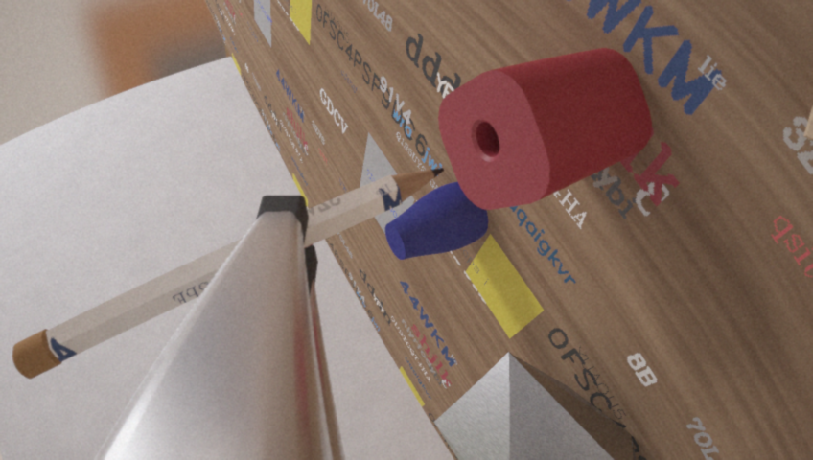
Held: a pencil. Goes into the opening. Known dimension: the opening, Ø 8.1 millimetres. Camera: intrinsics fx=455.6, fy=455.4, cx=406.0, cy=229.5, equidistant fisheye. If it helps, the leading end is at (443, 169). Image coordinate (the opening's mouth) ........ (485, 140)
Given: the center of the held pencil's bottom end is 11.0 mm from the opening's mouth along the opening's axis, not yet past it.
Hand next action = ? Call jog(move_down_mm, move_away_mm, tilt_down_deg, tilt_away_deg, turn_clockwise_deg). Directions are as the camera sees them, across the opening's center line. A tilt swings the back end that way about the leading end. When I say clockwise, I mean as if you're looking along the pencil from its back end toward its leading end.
jog(-2.8, -2.6, -2, -1, 0)
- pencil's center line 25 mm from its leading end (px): (336, 214)
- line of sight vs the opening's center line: 54°
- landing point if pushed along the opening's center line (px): (482, 154)
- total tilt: 3°
